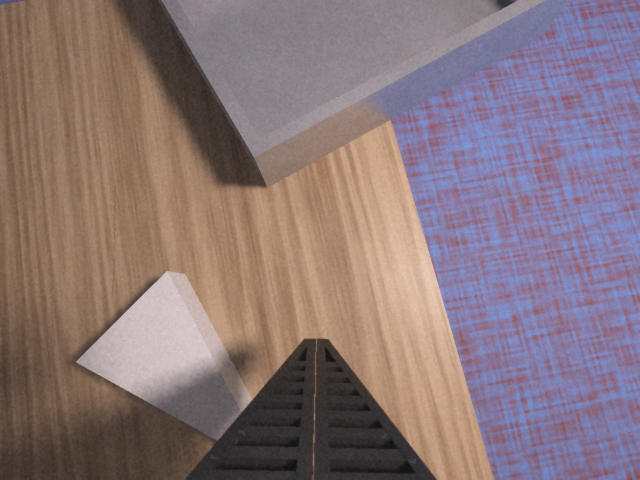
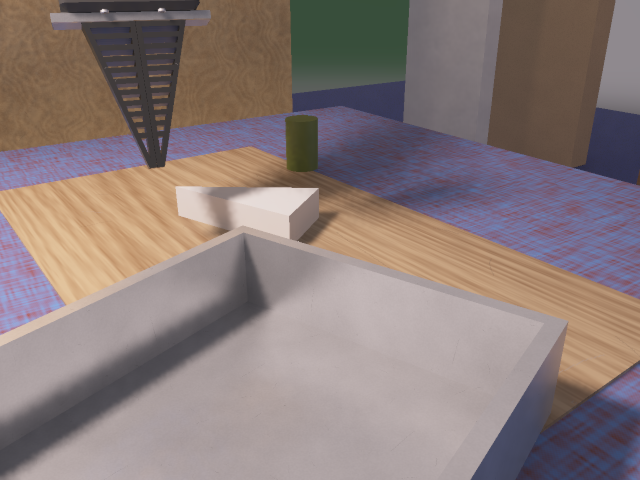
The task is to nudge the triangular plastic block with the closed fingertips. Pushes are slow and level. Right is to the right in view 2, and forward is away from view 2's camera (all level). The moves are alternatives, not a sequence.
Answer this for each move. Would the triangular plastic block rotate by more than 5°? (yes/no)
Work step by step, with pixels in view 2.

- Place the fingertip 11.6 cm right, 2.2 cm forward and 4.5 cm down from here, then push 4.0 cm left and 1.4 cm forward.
Center of mass: [260, 211]
Path: [333, 218] to [278, 212]
The line of the push goes through the center of mass.
That leaves almost no lever to turn it.
Answer: no

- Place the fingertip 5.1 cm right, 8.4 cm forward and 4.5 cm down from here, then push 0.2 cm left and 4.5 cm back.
Center of mass: [260, 211]
Path: [252, 190] to [242, 210]
Looking along the push, its line passes 1.3 cm right of the center of mass.
Pushing on the right turns it counterclockwise.
Answer: yes

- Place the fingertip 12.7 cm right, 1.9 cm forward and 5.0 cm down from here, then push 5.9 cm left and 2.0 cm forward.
Center of mass: [260, 211]
Path: [349, 226] to [268, 216]
Looking along the push, its line passes 0.1 cm right of the center of mass.
That leaves almost no lever to turn it.
Answer: no

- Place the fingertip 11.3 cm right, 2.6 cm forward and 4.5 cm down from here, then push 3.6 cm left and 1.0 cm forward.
Center of mass: [260, 211]
Path: [330, 216] to [281, 212]
The line of the push goes through the center of mass.
That leaves almost no lever to turn it.
Answer: no

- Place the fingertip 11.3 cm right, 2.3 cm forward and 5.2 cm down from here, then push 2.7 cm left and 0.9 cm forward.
Center of mass: [260, 211]
Path: [329, 227] to [292, 223]
Looking along the push, its line passes 0.1 cm left of the center of mass.
That leaves almost no lever to turn it.
Answer: no
